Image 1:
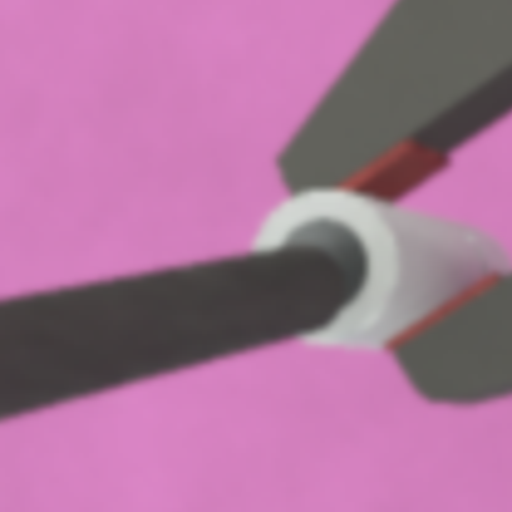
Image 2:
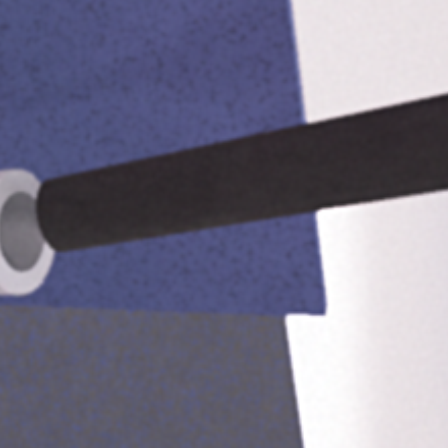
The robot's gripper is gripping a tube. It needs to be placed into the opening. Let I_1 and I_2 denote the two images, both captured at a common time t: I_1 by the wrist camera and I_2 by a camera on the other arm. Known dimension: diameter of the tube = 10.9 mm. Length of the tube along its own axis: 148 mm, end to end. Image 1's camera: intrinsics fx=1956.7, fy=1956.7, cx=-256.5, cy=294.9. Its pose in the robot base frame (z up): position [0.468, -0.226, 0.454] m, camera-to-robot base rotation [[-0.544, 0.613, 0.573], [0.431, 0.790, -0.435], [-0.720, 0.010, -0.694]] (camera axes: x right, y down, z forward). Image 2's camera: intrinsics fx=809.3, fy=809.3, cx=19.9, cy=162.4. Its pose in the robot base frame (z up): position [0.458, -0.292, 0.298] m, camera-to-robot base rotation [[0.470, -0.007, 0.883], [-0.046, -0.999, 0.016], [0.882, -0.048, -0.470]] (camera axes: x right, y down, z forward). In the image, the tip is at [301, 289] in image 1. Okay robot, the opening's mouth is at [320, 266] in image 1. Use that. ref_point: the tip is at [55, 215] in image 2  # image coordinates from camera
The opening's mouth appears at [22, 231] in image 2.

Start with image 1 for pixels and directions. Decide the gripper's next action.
Swing the tube's rear end 9 degrees toward the top of the picture, pivoting on its tip. Shift the tube 3.0 mm toward the top of the picture. Then push it straight in.
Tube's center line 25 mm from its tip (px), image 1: [208, 310]
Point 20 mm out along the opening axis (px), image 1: [249, 254]
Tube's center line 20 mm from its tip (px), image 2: [186, 190]
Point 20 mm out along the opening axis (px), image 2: [145, 228]
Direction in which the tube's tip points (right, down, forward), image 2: [-0.84, 0.20, 0.51]
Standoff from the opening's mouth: 4.6 mm
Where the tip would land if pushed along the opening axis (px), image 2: [29, 216]
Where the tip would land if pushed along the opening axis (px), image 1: [316, 291]
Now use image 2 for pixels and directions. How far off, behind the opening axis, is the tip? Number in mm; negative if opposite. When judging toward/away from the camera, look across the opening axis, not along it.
+2.0
